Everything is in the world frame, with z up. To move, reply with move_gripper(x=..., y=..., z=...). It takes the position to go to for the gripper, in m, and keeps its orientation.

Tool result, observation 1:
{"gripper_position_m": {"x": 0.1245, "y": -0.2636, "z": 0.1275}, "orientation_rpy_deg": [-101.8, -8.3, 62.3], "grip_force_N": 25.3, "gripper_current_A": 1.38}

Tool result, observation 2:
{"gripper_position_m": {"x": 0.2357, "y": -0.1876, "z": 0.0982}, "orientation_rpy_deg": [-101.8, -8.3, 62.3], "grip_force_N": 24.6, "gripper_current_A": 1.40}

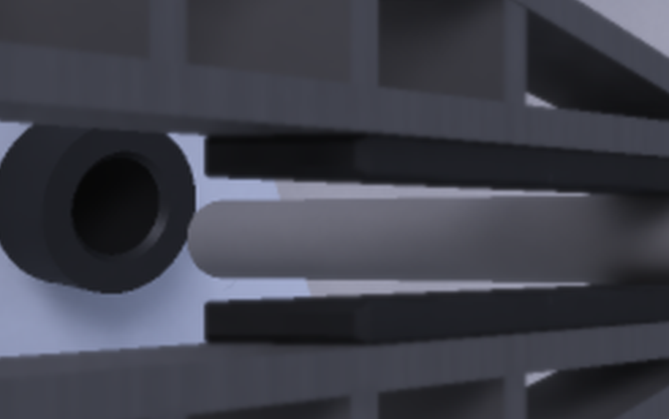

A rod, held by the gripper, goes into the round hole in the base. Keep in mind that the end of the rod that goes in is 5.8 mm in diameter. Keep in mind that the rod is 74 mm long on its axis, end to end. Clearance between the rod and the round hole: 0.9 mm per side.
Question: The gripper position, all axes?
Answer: {"x": 0.2357, "y": -0.1876, "z": 0.0982}

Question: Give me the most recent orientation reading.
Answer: [-101.8, -8.3, 62.3]

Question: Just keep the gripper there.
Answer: move_gripper(x=0.2357, y=-0.1876, z=0.0982)
